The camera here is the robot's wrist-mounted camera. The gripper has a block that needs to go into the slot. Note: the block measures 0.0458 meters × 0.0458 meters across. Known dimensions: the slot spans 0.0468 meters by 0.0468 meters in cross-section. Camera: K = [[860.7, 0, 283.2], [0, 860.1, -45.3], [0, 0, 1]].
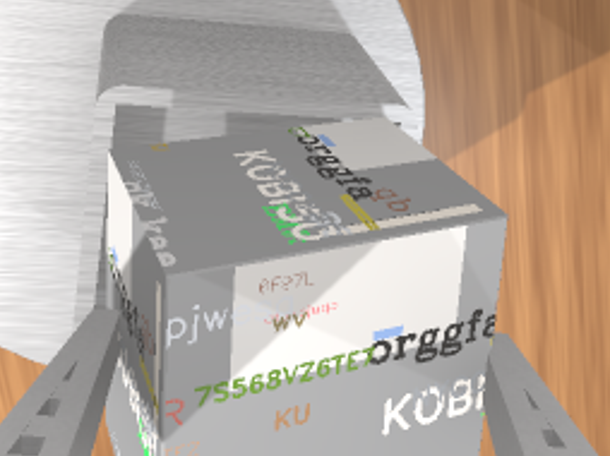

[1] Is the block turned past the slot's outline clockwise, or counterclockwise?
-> counterclockwise
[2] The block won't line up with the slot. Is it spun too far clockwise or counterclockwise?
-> It's spun 5° too far counterclockwise.
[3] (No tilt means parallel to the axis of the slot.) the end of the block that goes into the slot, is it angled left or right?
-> left
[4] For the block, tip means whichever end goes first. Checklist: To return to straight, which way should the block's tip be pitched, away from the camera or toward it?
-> The tip should be pitched 3° away from the camera.
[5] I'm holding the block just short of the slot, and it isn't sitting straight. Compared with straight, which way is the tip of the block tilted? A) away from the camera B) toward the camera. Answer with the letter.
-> B
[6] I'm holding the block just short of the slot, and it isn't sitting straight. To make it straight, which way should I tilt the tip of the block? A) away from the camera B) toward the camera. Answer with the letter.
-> A
